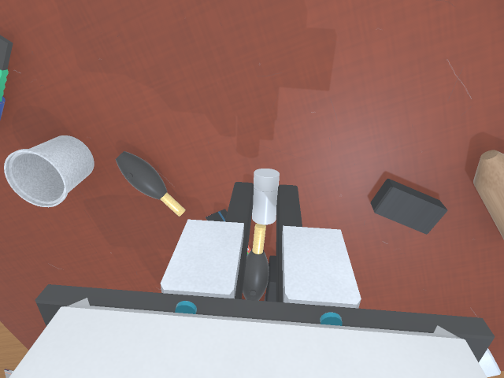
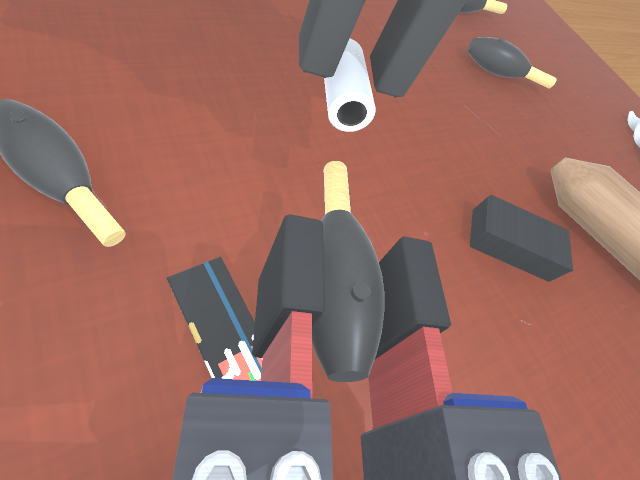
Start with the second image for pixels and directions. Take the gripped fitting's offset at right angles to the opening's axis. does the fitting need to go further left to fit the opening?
no
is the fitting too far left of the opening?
yes
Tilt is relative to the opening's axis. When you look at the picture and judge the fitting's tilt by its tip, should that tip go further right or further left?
The tip should go further left.
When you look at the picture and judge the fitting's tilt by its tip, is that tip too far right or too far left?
The tip is too far right.
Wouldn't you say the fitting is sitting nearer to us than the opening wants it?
No
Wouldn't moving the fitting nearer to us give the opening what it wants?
Yes
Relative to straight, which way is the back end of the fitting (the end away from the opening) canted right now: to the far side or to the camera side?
Camera side
